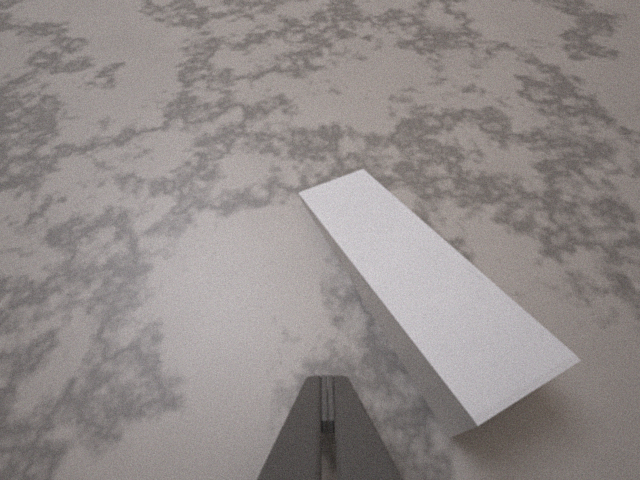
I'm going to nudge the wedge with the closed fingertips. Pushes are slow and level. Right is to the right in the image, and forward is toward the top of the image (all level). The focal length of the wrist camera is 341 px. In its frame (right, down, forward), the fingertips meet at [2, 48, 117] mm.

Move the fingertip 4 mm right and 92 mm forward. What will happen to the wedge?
It slides, and turns clockwise by about 15° (seen from above).

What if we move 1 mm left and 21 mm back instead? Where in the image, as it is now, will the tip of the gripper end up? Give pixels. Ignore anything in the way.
[323, 451]

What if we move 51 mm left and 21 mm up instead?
[153, 363]
